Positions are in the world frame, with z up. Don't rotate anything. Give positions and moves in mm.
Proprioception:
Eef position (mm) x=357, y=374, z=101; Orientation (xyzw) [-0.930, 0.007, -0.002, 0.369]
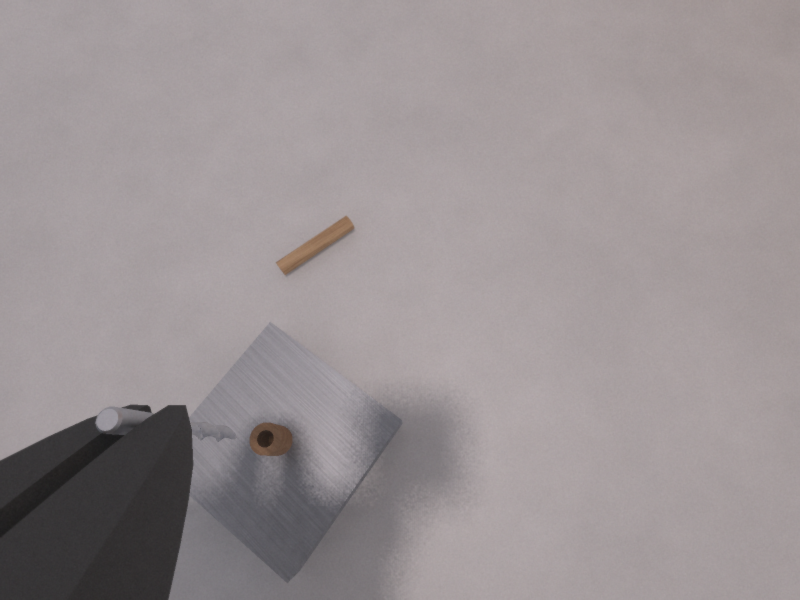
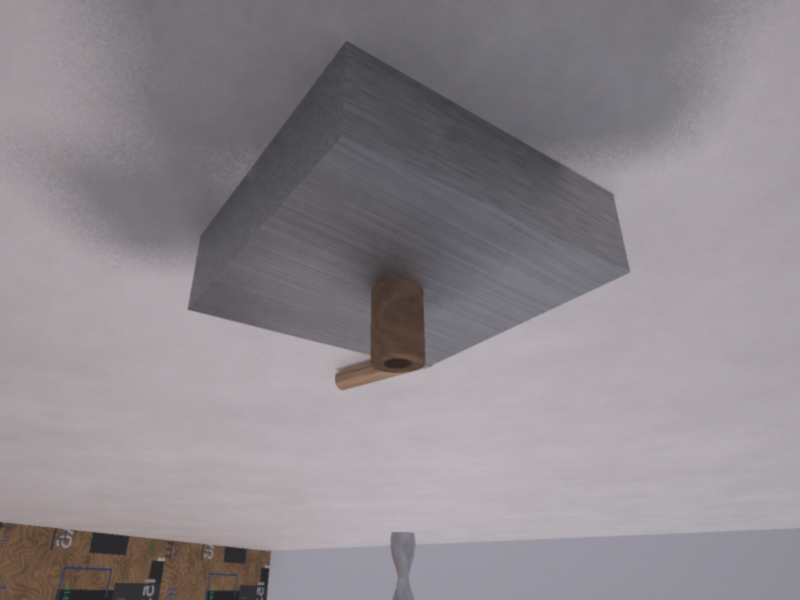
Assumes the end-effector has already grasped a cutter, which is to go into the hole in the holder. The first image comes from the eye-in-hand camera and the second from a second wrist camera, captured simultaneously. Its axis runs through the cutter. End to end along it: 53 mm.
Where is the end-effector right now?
x=357, y=374, z=101
